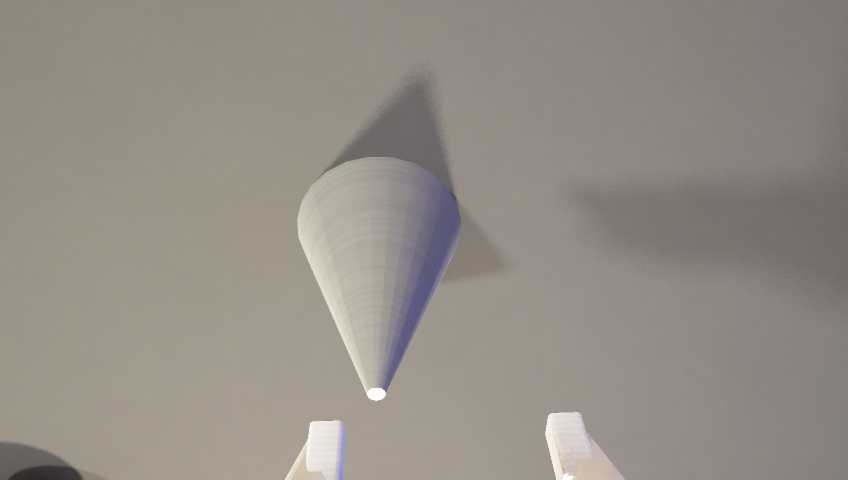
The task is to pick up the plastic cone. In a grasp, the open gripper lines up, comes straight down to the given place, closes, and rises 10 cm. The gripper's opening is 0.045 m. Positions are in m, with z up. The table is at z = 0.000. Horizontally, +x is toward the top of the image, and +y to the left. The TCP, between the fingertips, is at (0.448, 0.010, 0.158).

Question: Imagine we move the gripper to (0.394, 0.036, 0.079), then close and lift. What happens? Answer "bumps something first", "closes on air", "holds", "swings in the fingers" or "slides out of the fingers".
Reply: holds

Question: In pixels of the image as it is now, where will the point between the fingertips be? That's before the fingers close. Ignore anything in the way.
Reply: (355, 352)

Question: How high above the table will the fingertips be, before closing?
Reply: 0.079 m
